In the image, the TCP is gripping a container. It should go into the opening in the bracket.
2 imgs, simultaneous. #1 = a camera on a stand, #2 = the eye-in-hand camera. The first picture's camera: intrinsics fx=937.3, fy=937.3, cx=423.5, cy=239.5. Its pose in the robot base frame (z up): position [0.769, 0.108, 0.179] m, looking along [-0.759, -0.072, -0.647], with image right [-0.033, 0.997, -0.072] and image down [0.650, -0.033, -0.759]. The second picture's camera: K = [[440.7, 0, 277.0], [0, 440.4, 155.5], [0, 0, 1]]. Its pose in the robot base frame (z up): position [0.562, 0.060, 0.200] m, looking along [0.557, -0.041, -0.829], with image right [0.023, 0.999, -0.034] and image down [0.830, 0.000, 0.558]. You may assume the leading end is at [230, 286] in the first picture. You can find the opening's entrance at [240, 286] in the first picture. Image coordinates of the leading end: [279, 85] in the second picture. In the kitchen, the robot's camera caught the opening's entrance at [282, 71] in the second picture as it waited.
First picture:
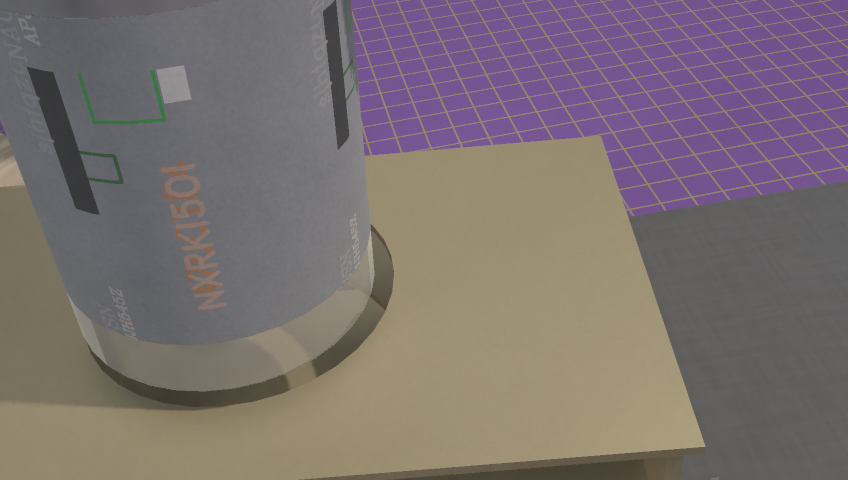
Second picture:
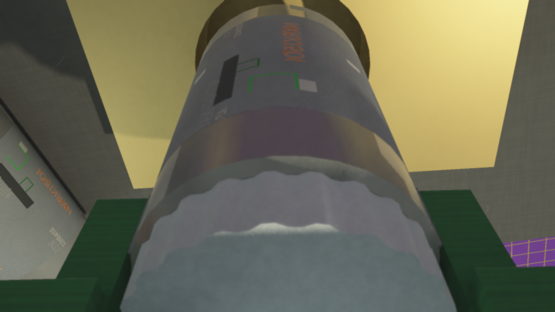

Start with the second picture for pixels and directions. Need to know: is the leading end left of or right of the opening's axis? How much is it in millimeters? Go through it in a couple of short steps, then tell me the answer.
Leading end at [279, 85], opening at [282, 71]
Gap along the axis ≈ 3.5 mm
Pushed straight in, it lands at [280, 81]
Its miss has a component of 1.3 px left
Scale that way ≈ 2.67 px/mm
Offset = 1.3 / 2.67 = 0.5 mm
=> Left, 0.5 mm

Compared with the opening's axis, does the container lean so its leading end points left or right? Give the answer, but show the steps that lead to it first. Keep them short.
Leading end at [279, 85]
50 mm back along its center line: [281, 161]
If it were straight, that would be at [274, 161]
The difference has a component of 7.4 px right
At about 3.63 px/mm, that's 7.4 / 3.63 = 2.0 mm
Its back end leans asin(2.0 / 50) = 2° that way, so its leading end points left
=> Left

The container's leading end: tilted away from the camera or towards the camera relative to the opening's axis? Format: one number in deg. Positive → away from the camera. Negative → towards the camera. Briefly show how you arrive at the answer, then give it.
Leading end at [279, 85]
50 mm back along its center line: [281, 161]
If it were straight, that would be at [274, 161]
The difference has a component of 1.0 px towards the camera
At about 2.98 px/mm, that's 1.0 / 2.98 = 0.3 mm
Its back end leans asin(0.3 / 50) = 0° that way
=> 0

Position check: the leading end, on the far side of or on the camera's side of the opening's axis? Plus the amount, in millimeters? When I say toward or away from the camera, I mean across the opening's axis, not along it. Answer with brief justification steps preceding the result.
The second picture: leading end at [279, 85], opening at [282, 71]
The first picture: leading end at [230, 286], opening at [240, 286]
Let g be the gap along the axis, d the offset away from the second picture's camera, and s the offset to the right in the second picture
s ≈ -0.5 mm
In the second picture it looks 4.9 mm out along the axis: 0.39 g + 0.92 d = 4.9
In the first picture it looks 0.6 mm out along the axis: 0.75 g - 0.6 d - 0.28 s = 0.6
Solving: g = 3.6 mm, d = 3.8 mm
=> Far side, 3.8 mm

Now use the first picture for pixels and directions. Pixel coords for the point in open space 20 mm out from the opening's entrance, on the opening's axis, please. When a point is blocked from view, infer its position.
[220, 212]

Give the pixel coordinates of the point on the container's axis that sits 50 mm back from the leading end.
[182, 72]

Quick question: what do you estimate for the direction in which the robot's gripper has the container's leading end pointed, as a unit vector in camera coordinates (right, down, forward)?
[0.03, 0.76, 0.65]

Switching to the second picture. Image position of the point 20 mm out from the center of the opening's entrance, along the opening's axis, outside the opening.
[280, 95]

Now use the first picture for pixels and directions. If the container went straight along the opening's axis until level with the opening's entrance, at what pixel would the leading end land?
[233, 298]

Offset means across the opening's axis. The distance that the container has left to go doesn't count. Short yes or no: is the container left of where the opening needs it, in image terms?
Yes

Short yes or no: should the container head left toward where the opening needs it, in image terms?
No
